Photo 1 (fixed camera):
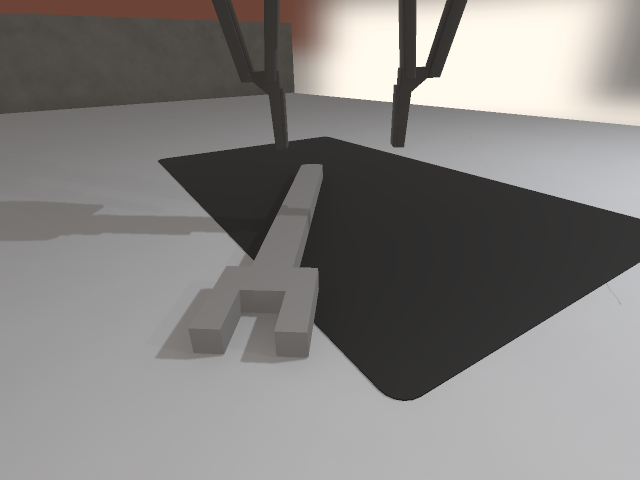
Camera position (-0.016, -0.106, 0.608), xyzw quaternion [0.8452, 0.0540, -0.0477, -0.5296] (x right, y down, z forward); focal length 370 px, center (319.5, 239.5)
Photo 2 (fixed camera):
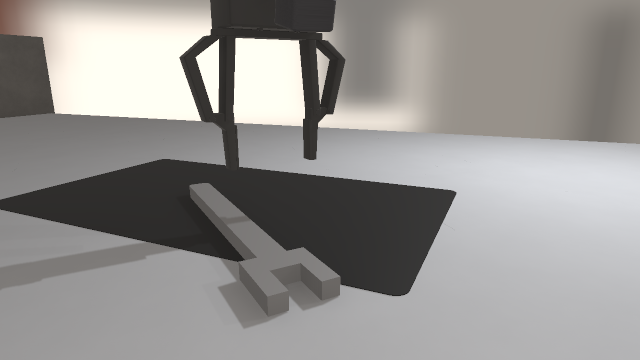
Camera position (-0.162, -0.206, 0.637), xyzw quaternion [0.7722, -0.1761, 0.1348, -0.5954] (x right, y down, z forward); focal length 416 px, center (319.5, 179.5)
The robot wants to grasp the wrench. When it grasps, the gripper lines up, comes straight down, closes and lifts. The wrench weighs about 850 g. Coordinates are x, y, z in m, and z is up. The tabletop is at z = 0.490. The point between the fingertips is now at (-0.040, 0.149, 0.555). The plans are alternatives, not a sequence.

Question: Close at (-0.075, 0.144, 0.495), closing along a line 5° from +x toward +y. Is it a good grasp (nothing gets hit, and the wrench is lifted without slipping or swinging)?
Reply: Yes

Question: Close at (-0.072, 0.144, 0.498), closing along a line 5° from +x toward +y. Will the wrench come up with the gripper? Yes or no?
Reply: Yes

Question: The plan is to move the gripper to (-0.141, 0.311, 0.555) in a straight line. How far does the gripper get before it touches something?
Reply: All the way

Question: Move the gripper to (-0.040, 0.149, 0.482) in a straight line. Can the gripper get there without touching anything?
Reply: No.

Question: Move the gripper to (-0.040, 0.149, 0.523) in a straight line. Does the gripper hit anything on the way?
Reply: No

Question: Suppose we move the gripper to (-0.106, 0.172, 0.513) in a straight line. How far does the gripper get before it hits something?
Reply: All the way
